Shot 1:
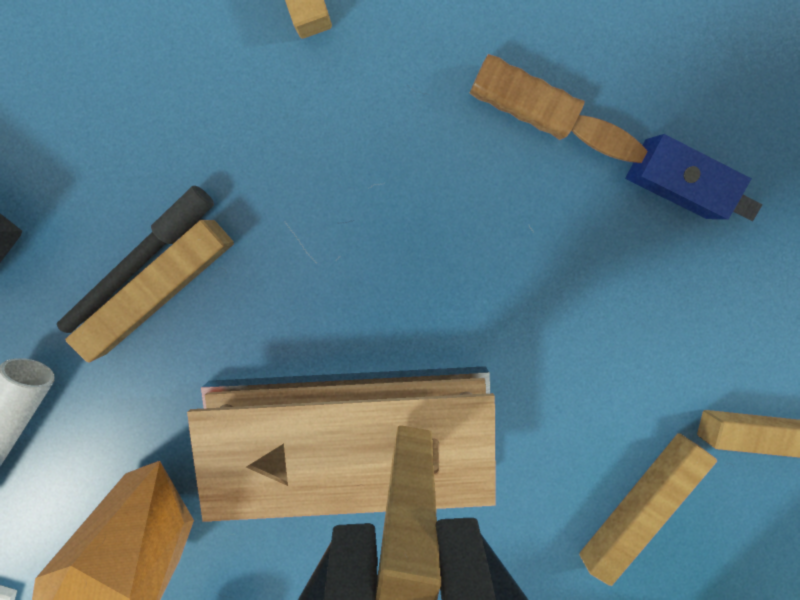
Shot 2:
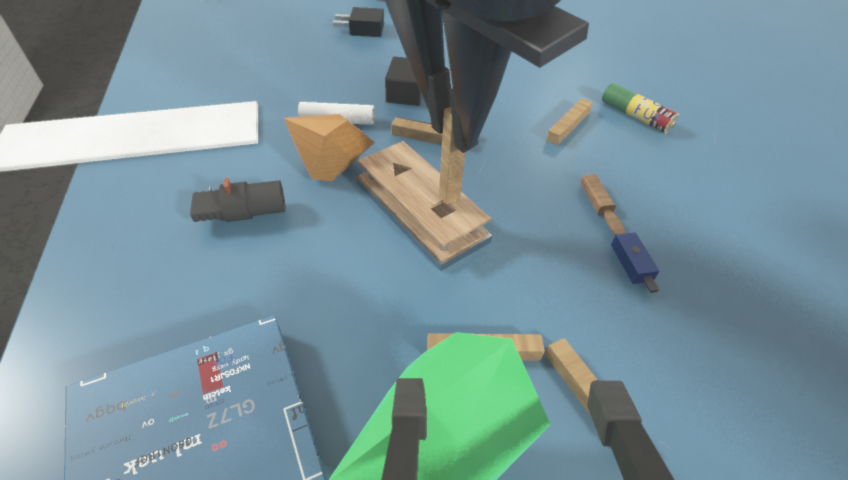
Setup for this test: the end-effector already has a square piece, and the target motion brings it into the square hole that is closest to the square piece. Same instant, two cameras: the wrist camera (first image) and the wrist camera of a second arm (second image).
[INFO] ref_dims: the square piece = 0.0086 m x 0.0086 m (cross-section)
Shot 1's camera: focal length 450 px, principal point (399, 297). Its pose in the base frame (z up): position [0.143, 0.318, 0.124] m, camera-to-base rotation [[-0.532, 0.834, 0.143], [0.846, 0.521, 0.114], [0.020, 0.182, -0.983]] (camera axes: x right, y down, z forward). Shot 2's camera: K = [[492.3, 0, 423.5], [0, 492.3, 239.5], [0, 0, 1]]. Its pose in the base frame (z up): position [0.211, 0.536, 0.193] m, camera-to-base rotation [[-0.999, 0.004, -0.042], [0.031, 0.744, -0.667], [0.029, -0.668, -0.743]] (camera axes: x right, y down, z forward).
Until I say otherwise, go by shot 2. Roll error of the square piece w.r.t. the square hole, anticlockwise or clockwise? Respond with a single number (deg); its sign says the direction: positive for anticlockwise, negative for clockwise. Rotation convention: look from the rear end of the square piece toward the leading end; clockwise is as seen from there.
-12

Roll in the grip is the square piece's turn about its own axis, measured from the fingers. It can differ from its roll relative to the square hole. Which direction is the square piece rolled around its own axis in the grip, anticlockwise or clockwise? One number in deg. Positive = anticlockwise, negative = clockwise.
-12

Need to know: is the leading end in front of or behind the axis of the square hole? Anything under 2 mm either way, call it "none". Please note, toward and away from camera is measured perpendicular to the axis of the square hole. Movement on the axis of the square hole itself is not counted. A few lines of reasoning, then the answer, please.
Shot 2: leading end at (449, 198), square hole at (442, 208)
Shot 1: leading end at (412, 443), square hole at (419, 457)
Let g be the gap along the axis, d the offset away from shot 2's camera, and s the offset to the right in shot 2
s ≈ 3.0 mm
In shot 2 it looks 5.6 mm out along the axis: 0.72 g + 0.7 d - 0.01 s = 5.6
In shot 1 it looks -3.6 mm out along the axis: 0.5 g - 0.62 d - 0.6 s = -3.6
Solving: g = 2.8 mm, d = 5.2 mm
Answer: behind

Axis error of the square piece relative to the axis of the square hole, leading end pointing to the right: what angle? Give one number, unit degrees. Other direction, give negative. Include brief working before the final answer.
Leading end at (449, 198)
30 mm back along its center line: (453, 148)
If it were straight, that would be at (453, 151)
The difference has a component of 0.4 px to the left
At about 2.14 px/mm, that's 0.4 / 2.14 = 0.2 mm
Its rear end leans asin(0.2 / 30) = 0° that way
Answer: 0

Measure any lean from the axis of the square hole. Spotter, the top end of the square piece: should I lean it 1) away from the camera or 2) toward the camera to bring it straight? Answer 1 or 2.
2

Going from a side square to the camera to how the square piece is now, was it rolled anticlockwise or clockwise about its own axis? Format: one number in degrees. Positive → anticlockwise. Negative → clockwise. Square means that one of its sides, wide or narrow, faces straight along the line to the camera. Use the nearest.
30
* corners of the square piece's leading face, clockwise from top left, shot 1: (399, 426), (429, 431), (424, 459), (394, 454)
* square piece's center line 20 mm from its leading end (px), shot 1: (410, 487)
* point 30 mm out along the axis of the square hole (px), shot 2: (446, 162)
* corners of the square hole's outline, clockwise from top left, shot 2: (429, 207), (444, 199), (456, 210), (441, 218)
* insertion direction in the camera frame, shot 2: [-0.03, 0.67, 0.74]
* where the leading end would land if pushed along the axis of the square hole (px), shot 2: (449, 202)
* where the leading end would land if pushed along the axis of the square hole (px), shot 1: (411, 437)

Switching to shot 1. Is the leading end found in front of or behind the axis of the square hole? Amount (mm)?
in front, 5.8 mm

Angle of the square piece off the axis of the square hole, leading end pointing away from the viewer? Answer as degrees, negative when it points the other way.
3

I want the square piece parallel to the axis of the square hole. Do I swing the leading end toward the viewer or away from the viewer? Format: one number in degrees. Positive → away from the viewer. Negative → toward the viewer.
-3
